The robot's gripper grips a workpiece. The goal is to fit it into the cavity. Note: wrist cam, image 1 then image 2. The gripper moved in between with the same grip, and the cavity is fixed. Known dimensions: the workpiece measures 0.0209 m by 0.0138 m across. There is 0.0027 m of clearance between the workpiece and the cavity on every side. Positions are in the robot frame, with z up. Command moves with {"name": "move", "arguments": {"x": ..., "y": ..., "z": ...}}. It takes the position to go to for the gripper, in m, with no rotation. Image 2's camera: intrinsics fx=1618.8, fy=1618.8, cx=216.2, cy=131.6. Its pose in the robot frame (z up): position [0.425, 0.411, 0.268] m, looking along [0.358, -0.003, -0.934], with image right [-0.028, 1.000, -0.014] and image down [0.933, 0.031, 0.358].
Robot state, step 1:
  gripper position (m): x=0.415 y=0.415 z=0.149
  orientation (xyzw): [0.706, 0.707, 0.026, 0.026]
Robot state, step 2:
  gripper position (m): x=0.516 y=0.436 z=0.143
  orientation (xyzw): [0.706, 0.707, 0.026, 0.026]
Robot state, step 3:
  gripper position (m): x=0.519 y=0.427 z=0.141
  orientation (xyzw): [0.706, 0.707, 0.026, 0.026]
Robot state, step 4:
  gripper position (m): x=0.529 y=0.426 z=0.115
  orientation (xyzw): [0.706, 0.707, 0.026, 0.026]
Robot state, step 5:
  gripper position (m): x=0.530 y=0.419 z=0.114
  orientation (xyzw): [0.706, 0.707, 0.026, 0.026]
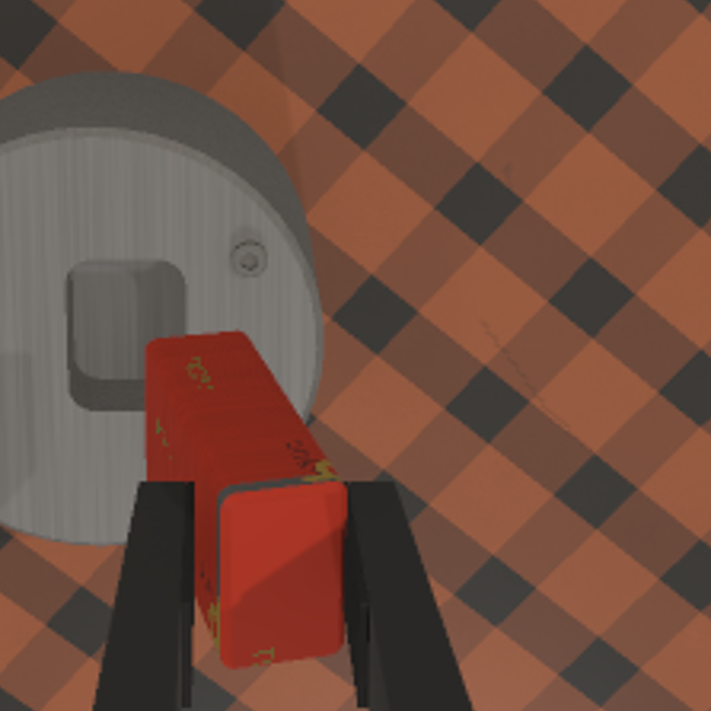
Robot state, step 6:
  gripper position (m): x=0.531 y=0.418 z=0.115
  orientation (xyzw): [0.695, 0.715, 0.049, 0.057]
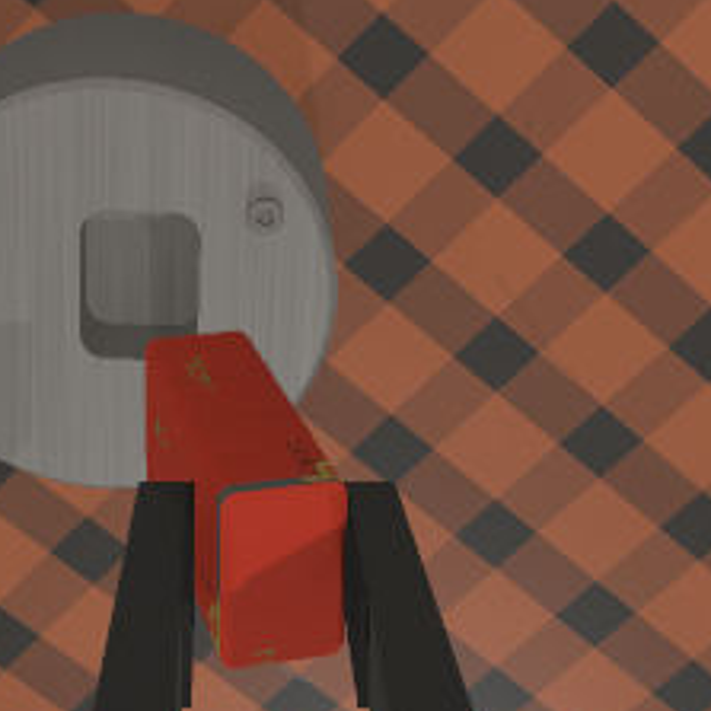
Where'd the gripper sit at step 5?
x=0.530 y=0.419 z=0.114
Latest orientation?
[0.695, 0.715, 0.049, 0.057]
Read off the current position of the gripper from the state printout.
x=0.531 y=0.418 z=0.115
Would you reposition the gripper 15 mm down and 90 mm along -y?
{"name": "move", "arguments": {"x": 0.531, "y": 0.328, "z": 0.100}}
